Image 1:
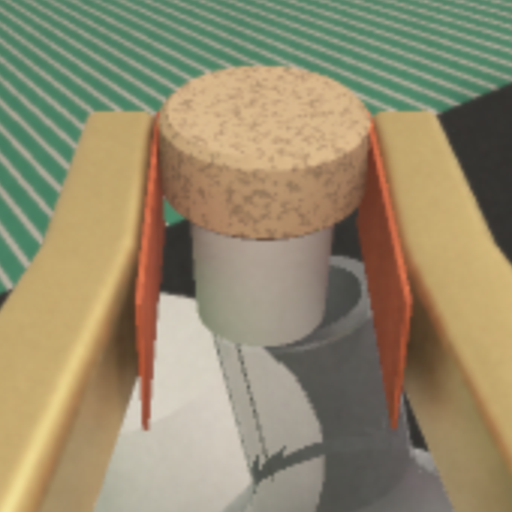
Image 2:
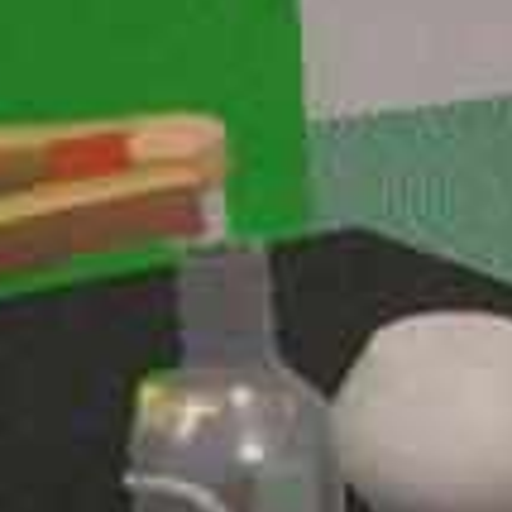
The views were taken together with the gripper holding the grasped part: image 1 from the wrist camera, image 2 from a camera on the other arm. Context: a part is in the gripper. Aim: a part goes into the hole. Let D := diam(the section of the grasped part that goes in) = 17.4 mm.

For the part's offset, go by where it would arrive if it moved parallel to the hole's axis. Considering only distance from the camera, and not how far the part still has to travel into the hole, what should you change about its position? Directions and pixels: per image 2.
Move it closer to the camera

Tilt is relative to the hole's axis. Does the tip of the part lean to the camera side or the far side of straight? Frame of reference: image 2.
It leans to the far side, by 12°.

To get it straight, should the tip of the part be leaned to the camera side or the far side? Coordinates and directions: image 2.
Lean it 12° to the camera side.

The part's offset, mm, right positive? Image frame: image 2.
-5.5 mm

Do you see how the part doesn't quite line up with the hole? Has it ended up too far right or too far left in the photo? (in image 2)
It's ended up too far left.

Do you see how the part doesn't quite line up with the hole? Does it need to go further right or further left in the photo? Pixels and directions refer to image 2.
It needs to go further right.

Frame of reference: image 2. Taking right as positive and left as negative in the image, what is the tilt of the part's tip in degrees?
7°

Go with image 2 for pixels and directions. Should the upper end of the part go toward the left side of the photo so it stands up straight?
No

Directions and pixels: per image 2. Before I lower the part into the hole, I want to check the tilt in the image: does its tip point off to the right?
Yes
